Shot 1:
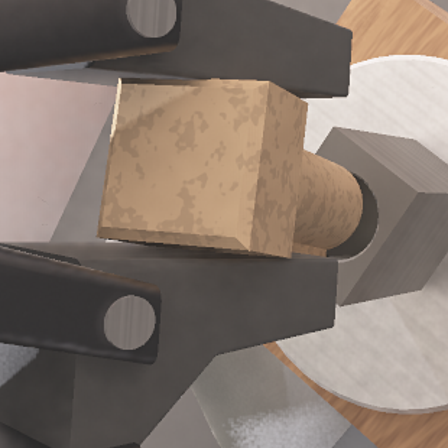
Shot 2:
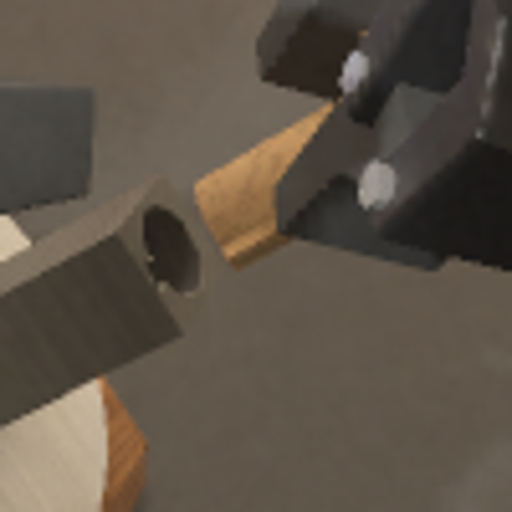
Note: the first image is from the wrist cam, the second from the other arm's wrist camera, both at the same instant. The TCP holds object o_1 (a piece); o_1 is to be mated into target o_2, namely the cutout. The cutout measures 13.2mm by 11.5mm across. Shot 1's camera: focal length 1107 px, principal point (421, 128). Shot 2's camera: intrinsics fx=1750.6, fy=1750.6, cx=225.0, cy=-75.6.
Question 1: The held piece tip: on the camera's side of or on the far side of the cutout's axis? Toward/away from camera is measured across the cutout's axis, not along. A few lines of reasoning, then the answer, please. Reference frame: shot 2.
Shot 2: tip at (221, 220), cutout at (173, 250)
Shot 1: tip at (320, 205), cutout at (336, 215)
Let g be the gap along the axis, d the offset away from shot 2's camera, and s the offset downward in shot 2
s ≈ -0.4 mm
In shot 2 it looks 6.8 mm out along the axis: 0.88 g + 0.47 d = 6.8
In shot 1 it looks 2.0 mm out along the axis: 0.42 g - 0.71 d - 0.57 s = 2.0
Solving: g = 6.9 mm, d = 1.6 mm
=> far side
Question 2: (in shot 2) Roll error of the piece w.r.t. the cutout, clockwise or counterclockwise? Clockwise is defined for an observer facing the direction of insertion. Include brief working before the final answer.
Across its tip, its midline runs from (213, 182) to (230, 260)
Matched to the cutout, that would run from (229, 202) to (213, 239)
So it's rolled about 33° counterclockwise
=> counterclockwise
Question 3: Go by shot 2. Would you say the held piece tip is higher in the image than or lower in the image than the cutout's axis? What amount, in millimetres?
higher, 0.4 mm
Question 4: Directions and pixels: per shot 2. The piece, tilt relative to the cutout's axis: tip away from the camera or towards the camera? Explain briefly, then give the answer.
Tip at (221, 220)
10 mm back along its center line: (290, 180)
If it were straight, that would be at (288, 185)
The difference has a component of 4.6 px away from the camera
At about 3.33 px/mm, that's 4.6 / 3.33 = 1.4 mm
Its rear end leans asin(1.4 / 10) = 8° that way, so its tip points towards the camera
=> towards
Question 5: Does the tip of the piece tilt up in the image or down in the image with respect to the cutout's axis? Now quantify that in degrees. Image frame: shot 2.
down, 2°
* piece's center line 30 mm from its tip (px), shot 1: (213, 170)
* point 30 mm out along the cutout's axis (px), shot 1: (216, 218)
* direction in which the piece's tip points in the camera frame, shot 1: [0.26, 0.18, 0.95]
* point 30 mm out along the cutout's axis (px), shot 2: (376, 141)
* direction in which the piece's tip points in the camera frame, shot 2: [-0.83, 0.52, 0.22]
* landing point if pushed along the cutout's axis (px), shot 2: (176, 244)
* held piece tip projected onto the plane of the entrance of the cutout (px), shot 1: (343, 205)
